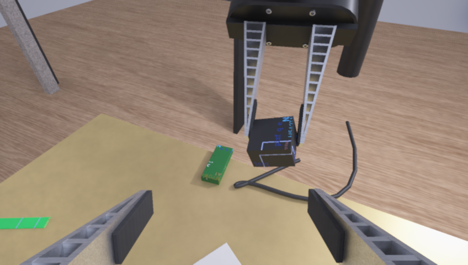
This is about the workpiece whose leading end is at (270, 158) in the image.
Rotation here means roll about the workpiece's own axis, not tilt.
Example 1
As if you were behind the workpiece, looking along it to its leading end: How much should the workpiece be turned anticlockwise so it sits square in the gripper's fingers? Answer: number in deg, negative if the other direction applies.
16

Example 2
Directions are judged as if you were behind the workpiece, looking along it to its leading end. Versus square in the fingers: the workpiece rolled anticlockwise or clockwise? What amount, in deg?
16° clockwise
